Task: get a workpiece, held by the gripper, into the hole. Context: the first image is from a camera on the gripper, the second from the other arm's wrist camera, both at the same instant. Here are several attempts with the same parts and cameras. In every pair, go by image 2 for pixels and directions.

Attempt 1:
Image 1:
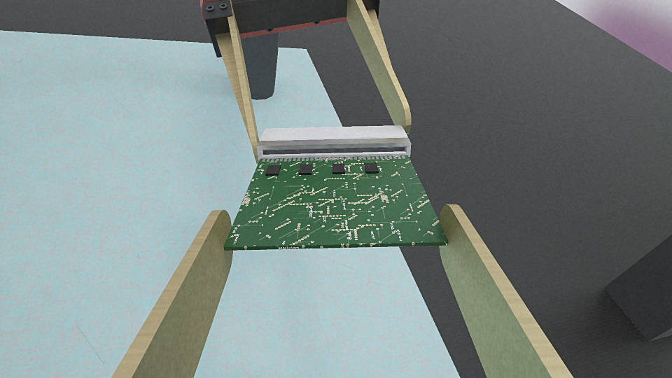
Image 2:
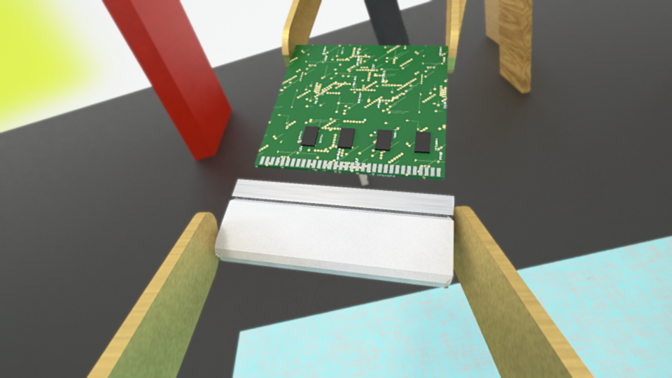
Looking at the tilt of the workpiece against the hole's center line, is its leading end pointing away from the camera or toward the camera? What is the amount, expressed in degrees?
0°
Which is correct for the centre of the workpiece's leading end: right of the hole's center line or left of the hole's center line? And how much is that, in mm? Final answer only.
0 mm
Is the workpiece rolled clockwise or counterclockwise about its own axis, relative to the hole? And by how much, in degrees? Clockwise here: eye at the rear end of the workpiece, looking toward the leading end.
0°

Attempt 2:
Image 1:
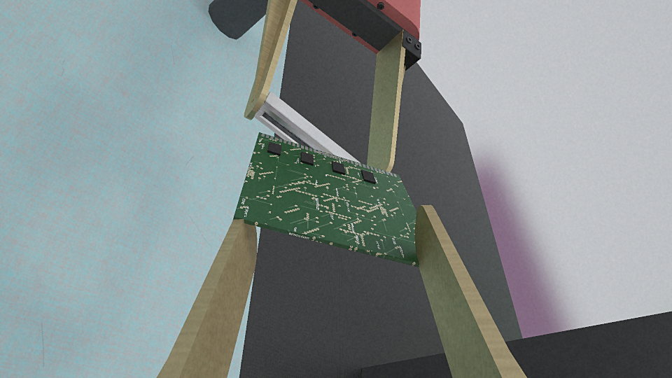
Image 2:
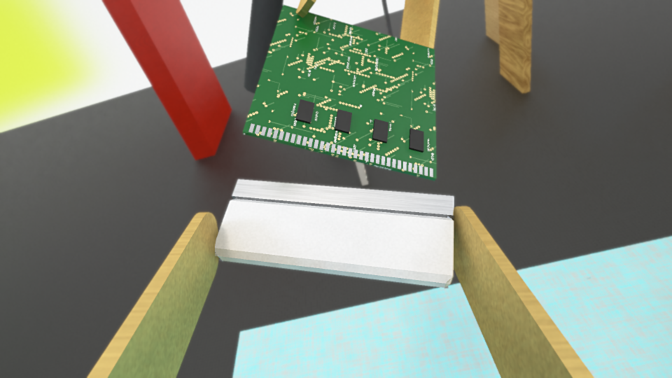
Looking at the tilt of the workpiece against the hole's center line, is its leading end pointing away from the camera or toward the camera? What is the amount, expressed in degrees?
0°
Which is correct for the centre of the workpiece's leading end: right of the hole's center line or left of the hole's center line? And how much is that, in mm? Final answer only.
Left, 2 mm
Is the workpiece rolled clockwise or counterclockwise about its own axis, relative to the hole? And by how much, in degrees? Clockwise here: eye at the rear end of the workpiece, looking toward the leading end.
Counterclockwise, 21°

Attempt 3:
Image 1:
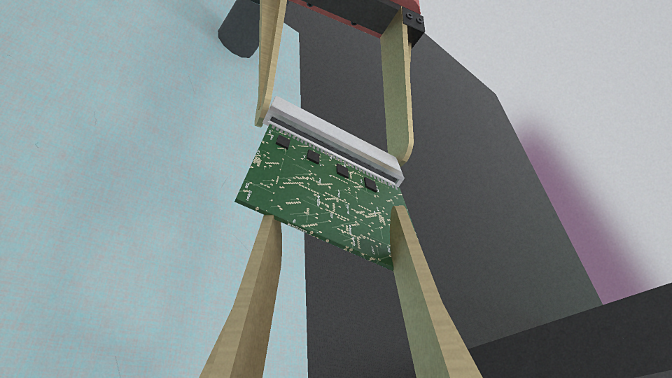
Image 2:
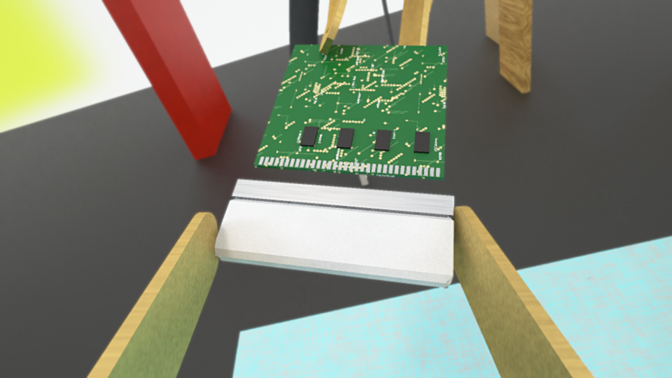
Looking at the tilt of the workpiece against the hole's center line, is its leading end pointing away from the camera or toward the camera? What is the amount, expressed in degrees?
0°
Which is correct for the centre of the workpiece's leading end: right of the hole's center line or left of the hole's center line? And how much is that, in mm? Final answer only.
0 mm
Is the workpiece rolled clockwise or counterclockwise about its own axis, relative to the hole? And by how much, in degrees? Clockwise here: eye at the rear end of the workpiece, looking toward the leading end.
0°

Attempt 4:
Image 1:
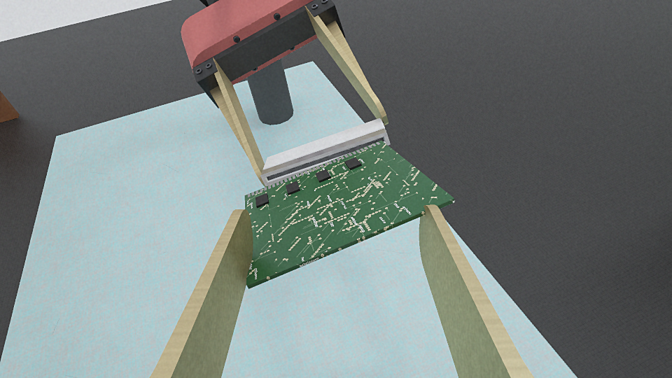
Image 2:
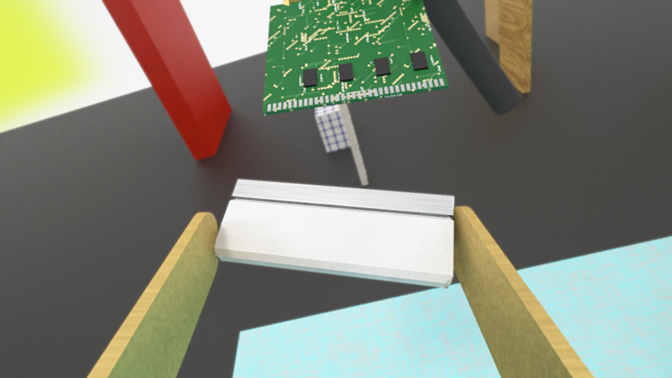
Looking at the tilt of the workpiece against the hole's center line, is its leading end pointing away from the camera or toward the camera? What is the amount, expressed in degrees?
Toward, 3°
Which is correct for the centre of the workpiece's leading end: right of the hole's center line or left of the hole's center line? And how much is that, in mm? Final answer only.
Left, 2 mm
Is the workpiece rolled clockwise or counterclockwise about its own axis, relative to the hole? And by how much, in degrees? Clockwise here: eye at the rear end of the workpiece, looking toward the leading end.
Clockwise, 2°

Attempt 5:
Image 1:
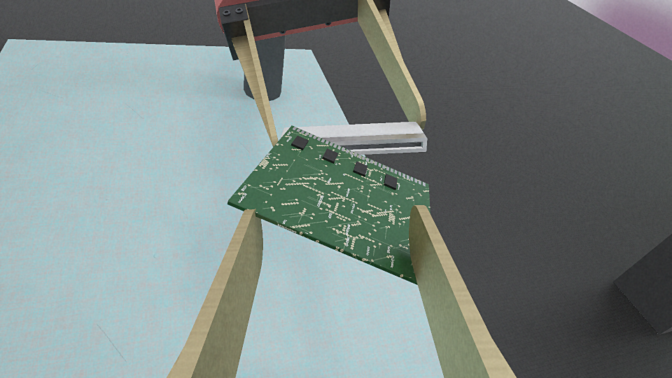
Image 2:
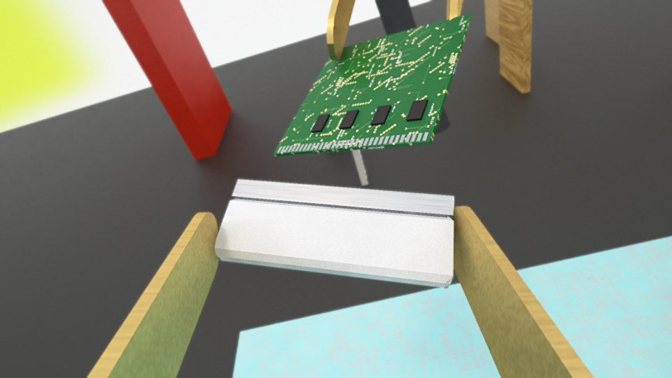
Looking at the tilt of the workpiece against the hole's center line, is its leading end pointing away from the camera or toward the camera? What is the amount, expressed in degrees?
Away, 1°
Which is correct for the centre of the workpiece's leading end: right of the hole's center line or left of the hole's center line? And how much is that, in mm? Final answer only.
Left, 3 mm
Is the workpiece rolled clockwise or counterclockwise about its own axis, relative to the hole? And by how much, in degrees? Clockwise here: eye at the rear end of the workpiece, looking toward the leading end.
Clockwise, 23°
